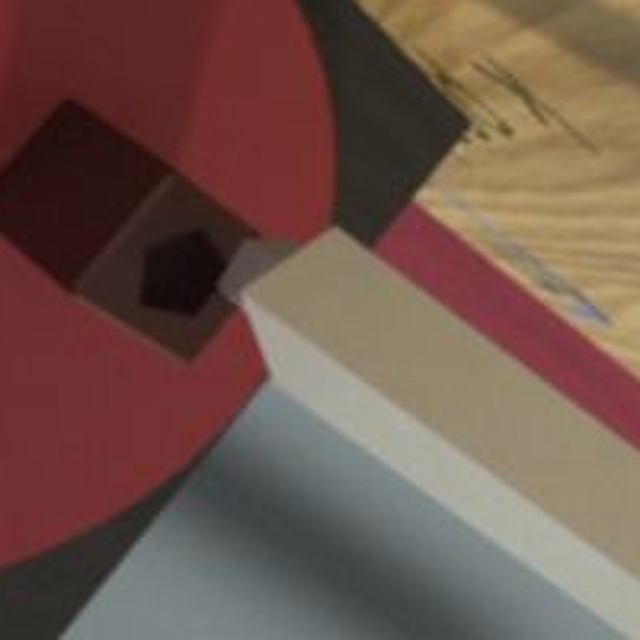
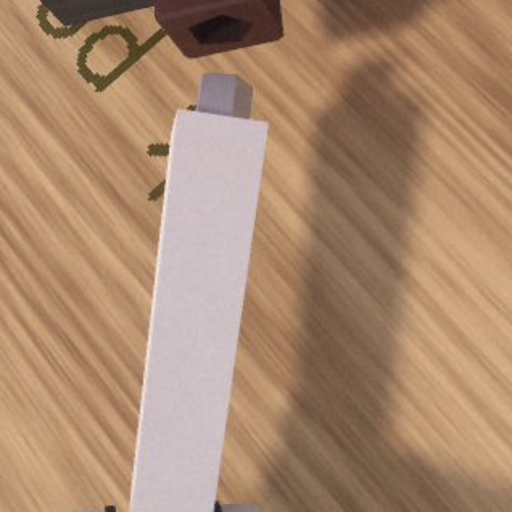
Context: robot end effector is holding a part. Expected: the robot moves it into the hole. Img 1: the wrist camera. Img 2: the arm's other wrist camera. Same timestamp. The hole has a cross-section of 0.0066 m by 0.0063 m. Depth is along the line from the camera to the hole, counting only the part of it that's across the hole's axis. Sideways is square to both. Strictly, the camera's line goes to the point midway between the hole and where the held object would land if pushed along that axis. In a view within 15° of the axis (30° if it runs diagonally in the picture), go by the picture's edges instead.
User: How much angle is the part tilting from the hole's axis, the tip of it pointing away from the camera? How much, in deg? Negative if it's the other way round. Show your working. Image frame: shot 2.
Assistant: If it were straight, the part would be seen about 65° from end-on
It's seen about 68° from end-on
Its rear end leans 68 - 65 = 3° away from the camera, so its tip points toward the camera
Answer: -3

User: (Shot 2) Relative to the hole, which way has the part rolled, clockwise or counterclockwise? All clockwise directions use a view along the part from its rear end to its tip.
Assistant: Clockwise

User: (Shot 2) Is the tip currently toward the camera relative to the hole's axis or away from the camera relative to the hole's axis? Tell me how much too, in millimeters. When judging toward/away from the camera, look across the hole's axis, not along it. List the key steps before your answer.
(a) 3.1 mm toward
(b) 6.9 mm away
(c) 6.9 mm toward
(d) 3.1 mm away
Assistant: Shot 2: tip at [224, 82], hole at [220, 30]
Shot 1: tip at [255, 270], hole at [183, 274]
Let g be the gap along the axis, d the offset away from shot 2's camera, and s the offset to the right in shot 2
s ≈ -0.1 mm
In shot 2 it looks 5.2 mm out along the axis: 0.89 g + 0.46 d = 5.2
In shot 1 it looks -3.0 mm across the axis (down is positive): -0.98 d - 0.21 s = -3.0
Solving: g = 4.2 mm, d = 3.1 mm
Answer: d
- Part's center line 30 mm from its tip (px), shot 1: [589, 514]
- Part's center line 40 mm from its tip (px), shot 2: [173, 487]
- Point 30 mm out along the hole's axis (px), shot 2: [247, 322]
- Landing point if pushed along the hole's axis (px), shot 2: [220, 44]
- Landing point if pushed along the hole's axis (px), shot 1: [222, 246]

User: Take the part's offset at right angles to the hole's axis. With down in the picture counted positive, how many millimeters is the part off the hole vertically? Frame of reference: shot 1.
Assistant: -3.0 mm

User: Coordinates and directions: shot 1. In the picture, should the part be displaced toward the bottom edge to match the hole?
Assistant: Yes

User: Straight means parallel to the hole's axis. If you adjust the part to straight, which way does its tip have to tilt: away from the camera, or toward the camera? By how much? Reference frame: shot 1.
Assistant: Away from the camera, 12 degrees
